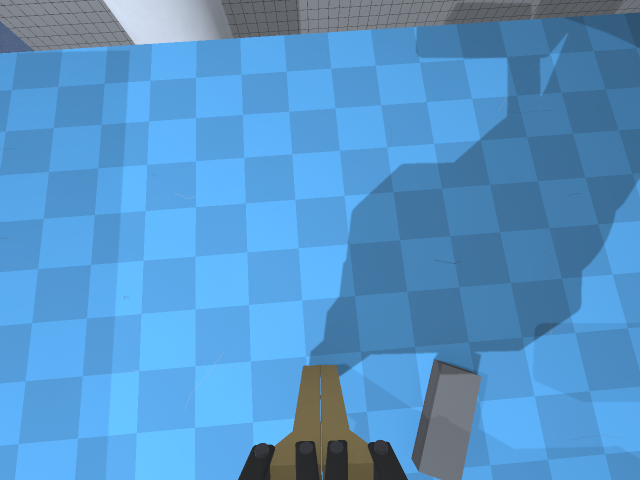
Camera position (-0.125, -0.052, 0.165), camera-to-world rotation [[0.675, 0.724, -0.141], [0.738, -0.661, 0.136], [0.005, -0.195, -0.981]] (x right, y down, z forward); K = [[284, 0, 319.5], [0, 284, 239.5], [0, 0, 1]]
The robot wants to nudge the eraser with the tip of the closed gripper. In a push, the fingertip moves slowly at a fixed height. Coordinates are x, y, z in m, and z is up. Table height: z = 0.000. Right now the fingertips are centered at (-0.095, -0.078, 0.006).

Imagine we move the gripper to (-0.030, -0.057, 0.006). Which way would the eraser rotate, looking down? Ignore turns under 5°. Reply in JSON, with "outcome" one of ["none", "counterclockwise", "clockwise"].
{"outcome": "counterclockwise"}

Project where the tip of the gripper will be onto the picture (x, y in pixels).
(438, 446)

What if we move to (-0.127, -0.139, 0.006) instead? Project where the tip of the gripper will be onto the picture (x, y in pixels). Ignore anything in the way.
(189, 412)
